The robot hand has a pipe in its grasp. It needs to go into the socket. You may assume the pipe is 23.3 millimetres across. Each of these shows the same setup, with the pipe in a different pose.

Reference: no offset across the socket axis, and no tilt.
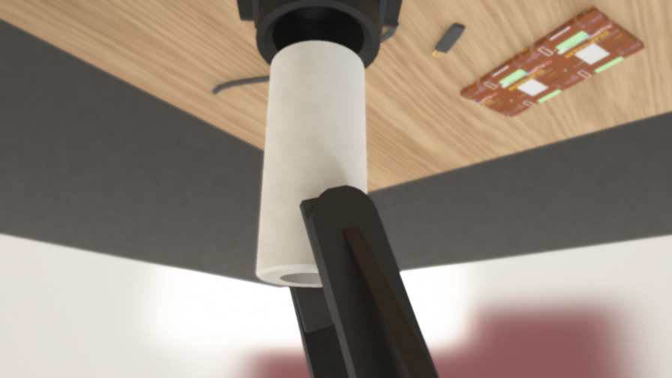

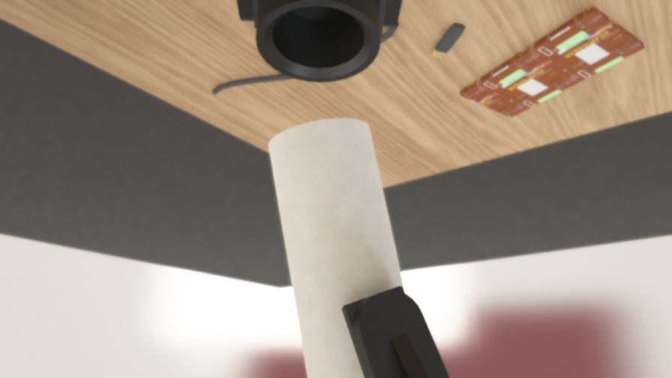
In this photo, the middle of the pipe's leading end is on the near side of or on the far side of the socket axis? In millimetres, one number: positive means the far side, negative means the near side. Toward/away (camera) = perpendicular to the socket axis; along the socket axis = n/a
-2

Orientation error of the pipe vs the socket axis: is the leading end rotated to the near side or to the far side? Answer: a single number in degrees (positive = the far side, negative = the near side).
-10

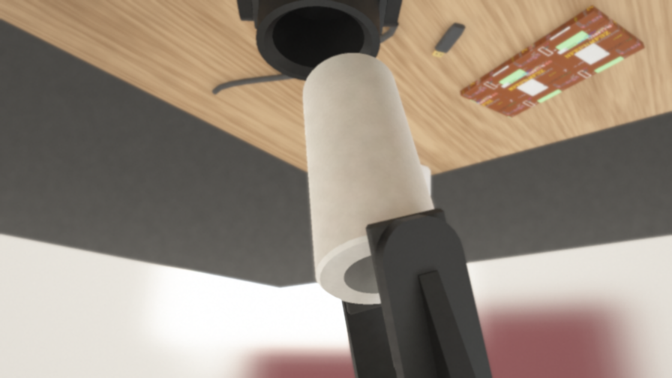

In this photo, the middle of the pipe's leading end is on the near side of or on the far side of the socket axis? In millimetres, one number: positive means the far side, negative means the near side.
2

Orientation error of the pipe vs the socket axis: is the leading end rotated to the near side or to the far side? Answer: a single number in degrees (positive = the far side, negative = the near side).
20

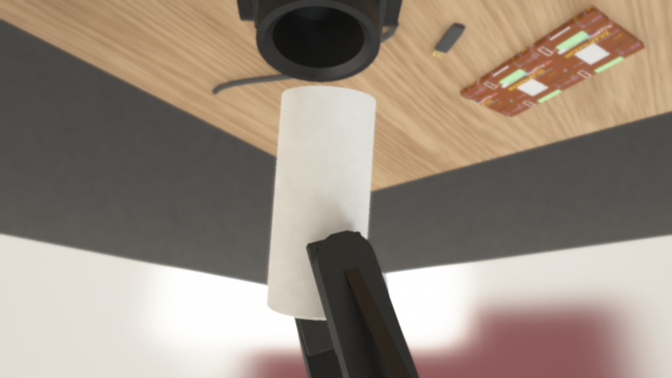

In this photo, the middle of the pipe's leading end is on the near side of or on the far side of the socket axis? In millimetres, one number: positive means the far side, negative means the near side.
2

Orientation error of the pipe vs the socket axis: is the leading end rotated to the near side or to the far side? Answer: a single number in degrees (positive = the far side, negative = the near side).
-18

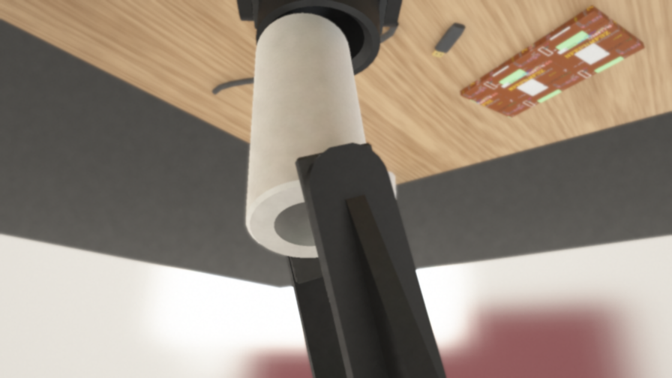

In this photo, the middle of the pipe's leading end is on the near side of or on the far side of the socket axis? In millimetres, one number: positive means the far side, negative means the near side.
-1

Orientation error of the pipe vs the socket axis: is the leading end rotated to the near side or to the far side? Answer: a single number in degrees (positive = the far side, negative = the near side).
19

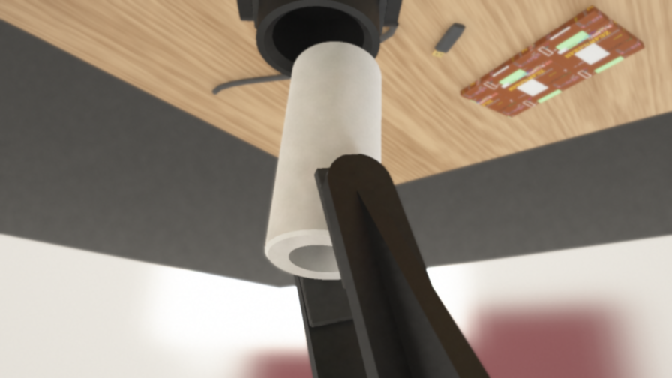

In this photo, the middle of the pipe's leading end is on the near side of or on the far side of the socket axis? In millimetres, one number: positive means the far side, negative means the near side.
5

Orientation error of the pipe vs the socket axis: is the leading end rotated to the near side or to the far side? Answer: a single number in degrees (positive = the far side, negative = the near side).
11

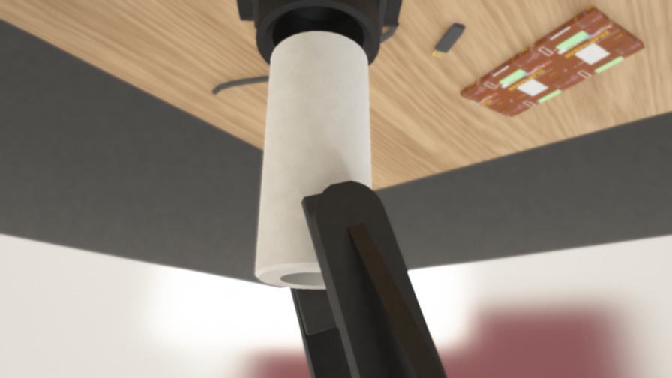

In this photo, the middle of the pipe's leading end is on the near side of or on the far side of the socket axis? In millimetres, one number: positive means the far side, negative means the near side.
-4

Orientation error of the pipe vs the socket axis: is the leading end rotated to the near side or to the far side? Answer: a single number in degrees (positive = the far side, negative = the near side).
1

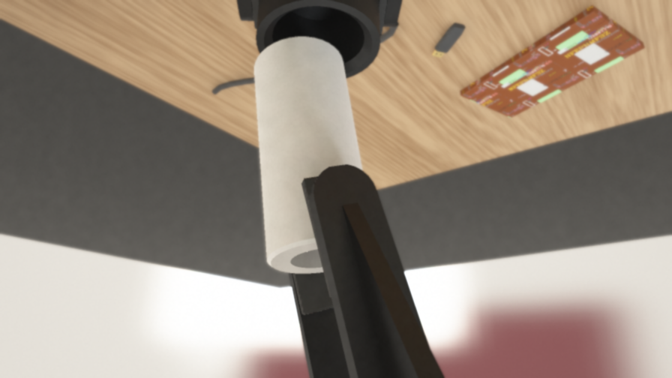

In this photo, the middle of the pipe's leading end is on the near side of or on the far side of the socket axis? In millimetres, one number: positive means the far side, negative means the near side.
5

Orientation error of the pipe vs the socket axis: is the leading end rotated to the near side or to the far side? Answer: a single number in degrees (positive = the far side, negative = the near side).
5
